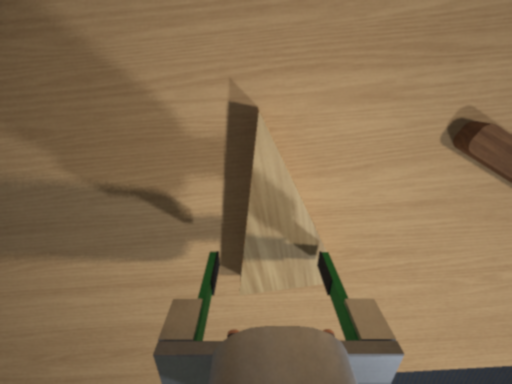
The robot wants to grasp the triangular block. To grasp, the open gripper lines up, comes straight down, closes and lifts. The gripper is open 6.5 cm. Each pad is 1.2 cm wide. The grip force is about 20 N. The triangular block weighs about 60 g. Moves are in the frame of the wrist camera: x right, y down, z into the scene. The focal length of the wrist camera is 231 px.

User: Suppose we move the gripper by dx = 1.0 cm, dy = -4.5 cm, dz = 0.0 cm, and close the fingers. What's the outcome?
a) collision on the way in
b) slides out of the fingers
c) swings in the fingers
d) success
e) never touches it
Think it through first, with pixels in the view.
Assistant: Open fingertips: (235, 189) and (333, 189)
Their height above the table: 0.6 cm
Way in: clear.
The fingers overlap it by 1.4 cm from their tips.
Width at the pads: 3.3 cm
Once gripped, the pads press on it about 15° from head-on.
Weight: about 60 g
Center of mass: (280, 234), 3.3 cm horizontally from the middle of where it's gripped
The pads can hold that.
Answer: d
